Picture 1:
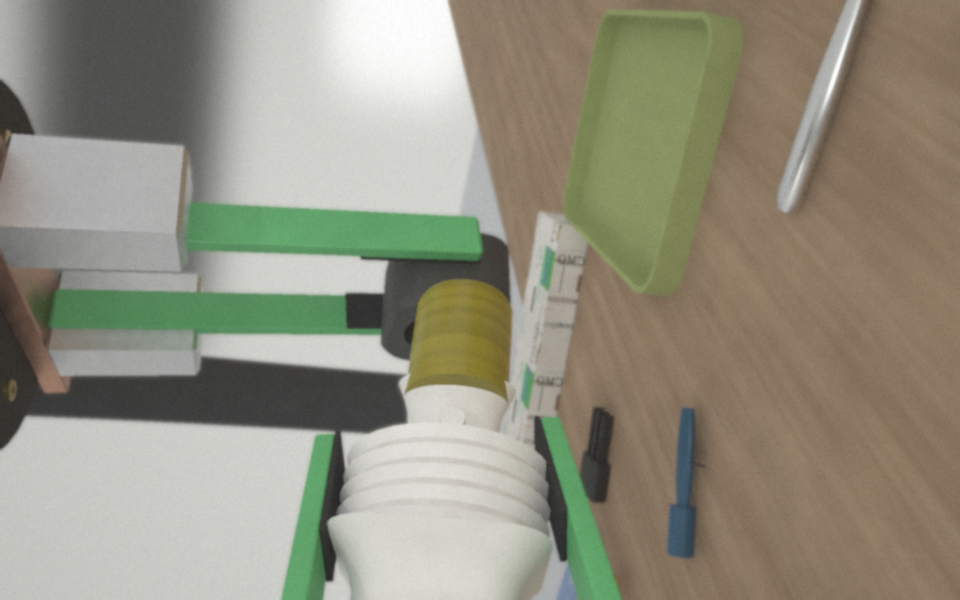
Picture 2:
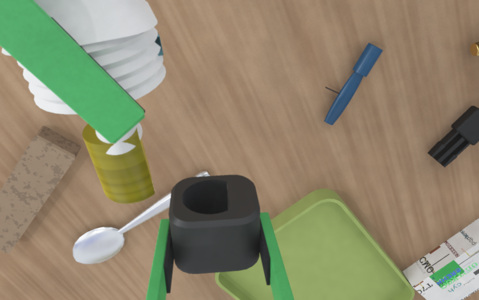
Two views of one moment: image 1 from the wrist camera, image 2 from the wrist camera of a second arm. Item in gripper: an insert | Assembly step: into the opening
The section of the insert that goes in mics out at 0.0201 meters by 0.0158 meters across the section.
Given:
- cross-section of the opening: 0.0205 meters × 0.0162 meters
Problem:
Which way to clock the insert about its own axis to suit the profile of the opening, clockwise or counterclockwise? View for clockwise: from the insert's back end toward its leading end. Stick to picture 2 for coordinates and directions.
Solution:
clockwise

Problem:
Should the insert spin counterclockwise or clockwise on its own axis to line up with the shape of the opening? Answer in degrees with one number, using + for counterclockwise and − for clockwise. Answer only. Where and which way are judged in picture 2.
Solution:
-12

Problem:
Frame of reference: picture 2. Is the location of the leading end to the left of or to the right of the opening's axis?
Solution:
left

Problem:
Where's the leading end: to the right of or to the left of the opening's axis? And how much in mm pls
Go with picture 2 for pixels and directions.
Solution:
25.0 mm left

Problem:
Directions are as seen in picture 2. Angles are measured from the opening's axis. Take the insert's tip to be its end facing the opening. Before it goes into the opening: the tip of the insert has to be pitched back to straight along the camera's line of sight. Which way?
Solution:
Toward the lens

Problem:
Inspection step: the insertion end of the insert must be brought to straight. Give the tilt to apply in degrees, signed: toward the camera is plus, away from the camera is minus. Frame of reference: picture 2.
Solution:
5°

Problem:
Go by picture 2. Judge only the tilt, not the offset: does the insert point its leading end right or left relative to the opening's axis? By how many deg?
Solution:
6 degrees right

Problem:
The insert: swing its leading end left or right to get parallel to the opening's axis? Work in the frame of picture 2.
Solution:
left
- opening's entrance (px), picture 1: x=446, y=335
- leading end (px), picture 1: x=465, y=308
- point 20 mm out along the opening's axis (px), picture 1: x=444, y=411
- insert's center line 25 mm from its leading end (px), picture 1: x=455, y=411
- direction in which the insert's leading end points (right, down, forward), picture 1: [0.07, -0.78, 0.62]
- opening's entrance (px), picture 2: x=211, y=195
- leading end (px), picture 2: x=135, y=184
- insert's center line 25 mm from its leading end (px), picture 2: x=114, y=120
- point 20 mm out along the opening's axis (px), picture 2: x=208, y=145
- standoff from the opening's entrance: 7.3 mm
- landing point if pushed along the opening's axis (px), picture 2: x=138, y=201
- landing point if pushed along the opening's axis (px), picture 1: x=465, y=279

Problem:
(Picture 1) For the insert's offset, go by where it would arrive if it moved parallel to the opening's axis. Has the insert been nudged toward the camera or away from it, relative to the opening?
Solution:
Toward it

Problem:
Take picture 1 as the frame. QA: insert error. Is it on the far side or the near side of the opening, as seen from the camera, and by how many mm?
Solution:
Near side, 24.8 mm

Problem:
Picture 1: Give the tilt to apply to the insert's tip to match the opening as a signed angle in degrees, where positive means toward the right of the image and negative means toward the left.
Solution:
-5°
